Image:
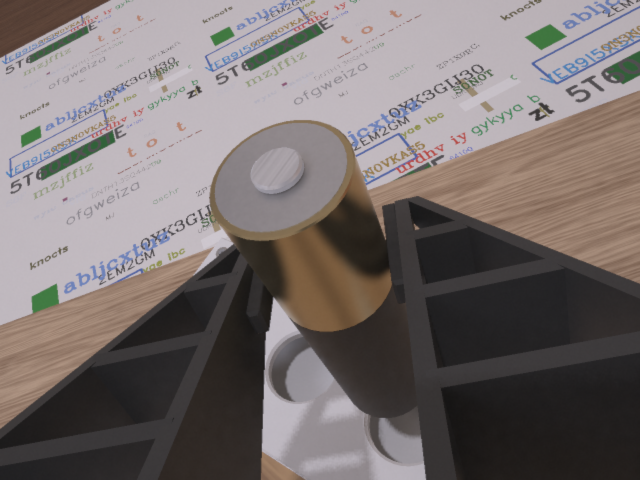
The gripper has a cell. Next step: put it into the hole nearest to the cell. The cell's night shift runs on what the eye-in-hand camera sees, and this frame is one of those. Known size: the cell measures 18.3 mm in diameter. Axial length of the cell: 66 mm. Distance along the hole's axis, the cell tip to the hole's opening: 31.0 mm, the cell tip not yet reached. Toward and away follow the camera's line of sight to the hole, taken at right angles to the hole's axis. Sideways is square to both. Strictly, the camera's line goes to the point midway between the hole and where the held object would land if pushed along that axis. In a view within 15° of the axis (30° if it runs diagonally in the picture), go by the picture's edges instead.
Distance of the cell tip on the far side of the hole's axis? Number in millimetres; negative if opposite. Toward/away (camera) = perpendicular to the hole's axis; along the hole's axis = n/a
-0.4

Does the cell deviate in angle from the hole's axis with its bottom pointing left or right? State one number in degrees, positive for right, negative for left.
0.1

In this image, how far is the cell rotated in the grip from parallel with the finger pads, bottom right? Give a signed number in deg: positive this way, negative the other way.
0.1

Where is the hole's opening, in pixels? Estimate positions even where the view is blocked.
(406, 420)

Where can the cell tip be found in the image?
(386, 374)

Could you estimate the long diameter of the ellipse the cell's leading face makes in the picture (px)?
88

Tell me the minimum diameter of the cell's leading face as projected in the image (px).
83

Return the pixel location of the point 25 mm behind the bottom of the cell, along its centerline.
(358, 322)

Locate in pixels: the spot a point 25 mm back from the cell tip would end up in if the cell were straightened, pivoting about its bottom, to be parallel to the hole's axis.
(358, 322)

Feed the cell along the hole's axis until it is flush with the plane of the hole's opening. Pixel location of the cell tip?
(410, 419)

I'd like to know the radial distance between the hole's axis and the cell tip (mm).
1.0
